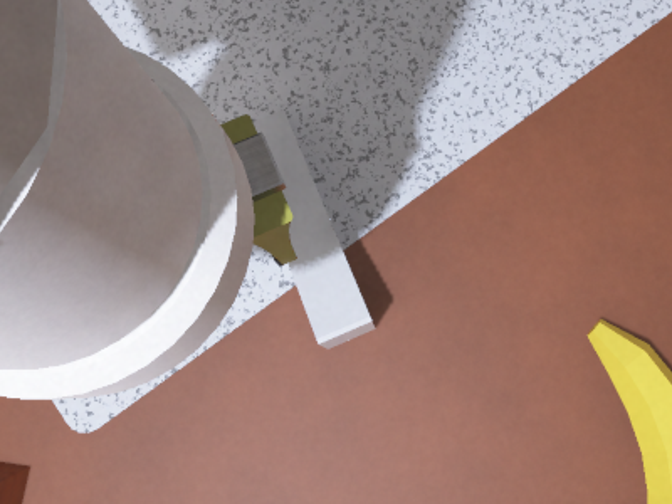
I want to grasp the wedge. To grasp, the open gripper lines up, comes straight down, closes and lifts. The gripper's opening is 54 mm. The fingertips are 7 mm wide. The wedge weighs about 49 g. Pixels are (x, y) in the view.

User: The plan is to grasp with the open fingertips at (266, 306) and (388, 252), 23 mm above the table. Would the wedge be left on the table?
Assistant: No.
